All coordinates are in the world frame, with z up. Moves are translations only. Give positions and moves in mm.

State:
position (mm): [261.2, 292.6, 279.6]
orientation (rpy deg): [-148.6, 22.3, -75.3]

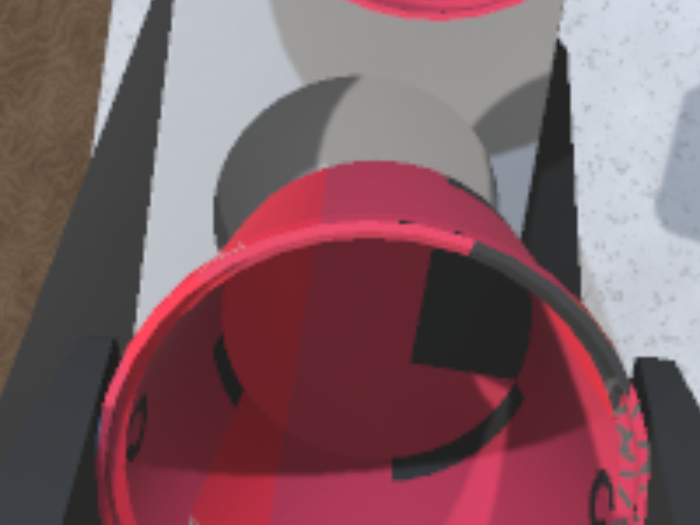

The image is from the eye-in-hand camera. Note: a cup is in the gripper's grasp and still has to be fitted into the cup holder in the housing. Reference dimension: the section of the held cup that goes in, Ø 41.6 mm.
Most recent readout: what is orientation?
[-148.6, 22.3, -75.3]
